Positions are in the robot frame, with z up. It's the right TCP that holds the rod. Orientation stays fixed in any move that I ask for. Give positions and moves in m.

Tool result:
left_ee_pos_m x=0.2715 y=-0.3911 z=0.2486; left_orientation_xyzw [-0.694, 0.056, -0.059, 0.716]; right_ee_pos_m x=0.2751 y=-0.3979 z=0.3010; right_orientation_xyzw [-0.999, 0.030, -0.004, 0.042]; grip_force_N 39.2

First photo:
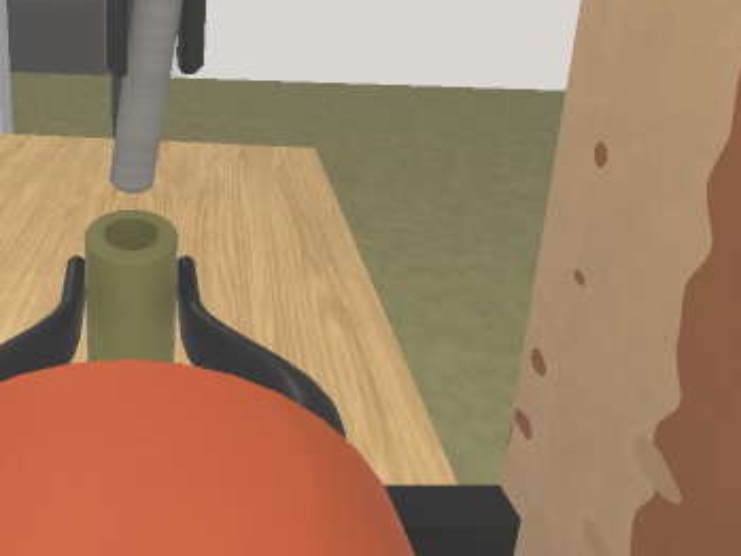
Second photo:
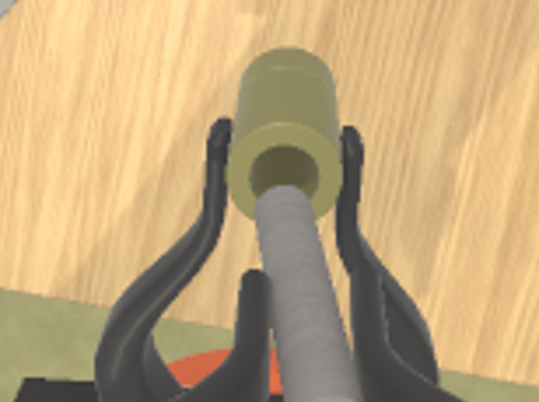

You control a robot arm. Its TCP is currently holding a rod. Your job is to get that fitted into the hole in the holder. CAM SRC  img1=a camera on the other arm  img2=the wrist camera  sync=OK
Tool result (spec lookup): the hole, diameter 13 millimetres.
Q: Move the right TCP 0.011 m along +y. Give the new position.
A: x=0.2751 y=-0.3869 z=0.3010
